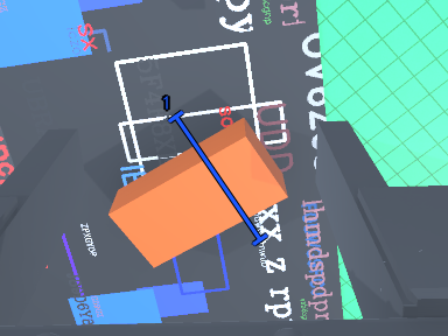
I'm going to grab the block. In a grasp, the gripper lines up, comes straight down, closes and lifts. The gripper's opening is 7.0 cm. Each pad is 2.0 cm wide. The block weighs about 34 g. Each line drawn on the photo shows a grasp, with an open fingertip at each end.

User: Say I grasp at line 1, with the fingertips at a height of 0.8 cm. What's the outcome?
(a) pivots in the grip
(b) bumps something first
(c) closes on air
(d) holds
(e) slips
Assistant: d
